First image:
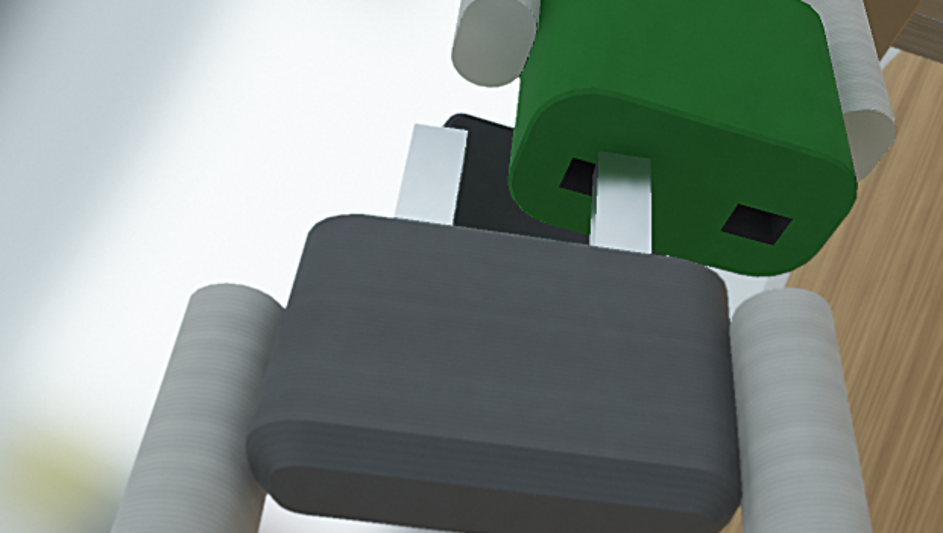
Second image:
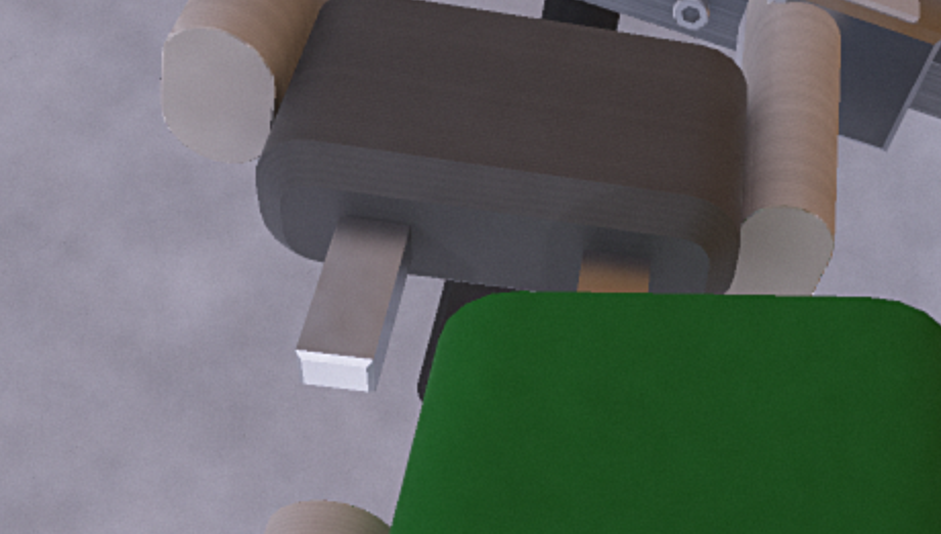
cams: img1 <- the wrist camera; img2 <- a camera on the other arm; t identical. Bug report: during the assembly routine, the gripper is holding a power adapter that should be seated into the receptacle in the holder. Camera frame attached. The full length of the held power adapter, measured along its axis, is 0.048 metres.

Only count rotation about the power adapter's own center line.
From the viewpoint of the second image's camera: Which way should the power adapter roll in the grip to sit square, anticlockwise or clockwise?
Clockwise
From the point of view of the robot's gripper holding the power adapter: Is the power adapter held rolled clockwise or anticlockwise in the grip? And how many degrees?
9.6° clockwise
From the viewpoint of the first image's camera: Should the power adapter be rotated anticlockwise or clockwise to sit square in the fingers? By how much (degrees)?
9.6° anticlockwise
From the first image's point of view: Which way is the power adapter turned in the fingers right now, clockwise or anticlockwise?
Clockwise
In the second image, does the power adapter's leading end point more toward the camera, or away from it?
Toward
